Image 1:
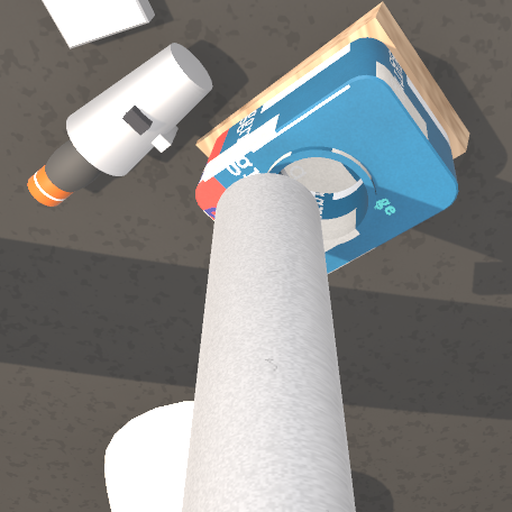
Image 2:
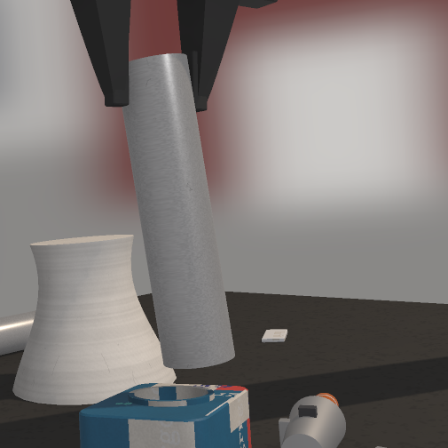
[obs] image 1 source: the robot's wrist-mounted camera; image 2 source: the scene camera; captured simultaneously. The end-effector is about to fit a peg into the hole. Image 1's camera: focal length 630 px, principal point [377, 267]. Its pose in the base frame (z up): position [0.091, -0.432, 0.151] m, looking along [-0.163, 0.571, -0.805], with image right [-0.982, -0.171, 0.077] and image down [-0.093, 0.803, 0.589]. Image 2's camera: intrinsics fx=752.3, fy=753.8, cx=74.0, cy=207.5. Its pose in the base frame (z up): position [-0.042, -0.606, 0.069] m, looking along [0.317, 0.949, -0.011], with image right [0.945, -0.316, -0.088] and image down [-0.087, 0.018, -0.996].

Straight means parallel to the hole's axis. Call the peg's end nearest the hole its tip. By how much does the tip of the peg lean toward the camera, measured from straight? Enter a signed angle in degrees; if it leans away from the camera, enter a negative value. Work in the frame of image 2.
-5°
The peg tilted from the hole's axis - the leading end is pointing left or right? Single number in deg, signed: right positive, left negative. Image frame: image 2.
6
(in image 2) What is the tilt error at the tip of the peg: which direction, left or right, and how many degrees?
Right, 6°
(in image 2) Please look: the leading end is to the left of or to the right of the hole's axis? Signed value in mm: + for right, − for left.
11.7
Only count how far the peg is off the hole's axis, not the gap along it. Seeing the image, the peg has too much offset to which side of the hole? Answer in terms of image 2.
The right
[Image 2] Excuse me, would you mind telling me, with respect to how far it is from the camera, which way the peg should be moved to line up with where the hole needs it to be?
Nearer the camera
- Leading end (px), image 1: [268, 218]
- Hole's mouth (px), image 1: [319, 200]
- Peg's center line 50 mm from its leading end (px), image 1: [269, 348]
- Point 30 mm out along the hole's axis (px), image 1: [311, 265]
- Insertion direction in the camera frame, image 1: [0.00, -0.63, 0.78]
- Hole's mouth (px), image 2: [170, 392]
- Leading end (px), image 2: [199, 359]
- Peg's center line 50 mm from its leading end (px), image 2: [178, 234]
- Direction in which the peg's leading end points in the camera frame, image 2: [0.16, 0.99, 0.00]
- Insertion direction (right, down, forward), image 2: [0.05, 1.00, -0.07]
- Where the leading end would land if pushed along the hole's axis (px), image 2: [200, 389]
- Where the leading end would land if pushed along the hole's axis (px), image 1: [273, 195]
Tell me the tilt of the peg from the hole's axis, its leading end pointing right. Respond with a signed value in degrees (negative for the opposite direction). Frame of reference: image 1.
-7
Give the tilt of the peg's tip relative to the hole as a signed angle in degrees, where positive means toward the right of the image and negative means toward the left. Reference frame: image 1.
-7°
